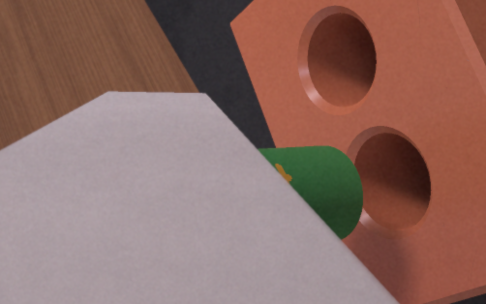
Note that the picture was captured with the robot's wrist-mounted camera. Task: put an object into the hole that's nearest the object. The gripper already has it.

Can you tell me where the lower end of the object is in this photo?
[327, 193]

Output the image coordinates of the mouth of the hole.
[384, 182]

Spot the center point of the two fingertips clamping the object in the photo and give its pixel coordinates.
[156, 188]

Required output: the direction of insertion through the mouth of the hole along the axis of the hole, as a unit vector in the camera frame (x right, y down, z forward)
[0.84, -0.12, 0.53]

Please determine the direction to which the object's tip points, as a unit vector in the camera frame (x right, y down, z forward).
[0.82, -0.03, 0.57]

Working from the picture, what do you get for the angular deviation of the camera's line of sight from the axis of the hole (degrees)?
43°

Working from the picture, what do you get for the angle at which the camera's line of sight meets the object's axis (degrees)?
44°

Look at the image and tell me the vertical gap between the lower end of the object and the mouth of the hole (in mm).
11.8 mm

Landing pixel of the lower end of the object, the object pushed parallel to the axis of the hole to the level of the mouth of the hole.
[382, 181]

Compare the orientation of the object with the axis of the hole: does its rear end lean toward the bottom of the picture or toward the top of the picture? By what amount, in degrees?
up, 5°

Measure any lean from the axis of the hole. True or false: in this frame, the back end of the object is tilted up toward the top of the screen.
True

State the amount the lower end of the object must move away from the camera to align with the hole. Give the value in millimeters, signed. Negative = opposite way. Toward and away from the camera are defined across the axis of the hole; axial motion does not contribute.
-0.4

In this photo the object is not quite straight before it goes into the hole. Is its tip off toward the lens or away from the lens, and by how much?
Away from the lens, 3°

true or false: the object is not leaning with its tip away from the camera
false

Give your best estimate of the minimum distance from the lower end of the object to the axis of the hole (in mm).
0.5 mm
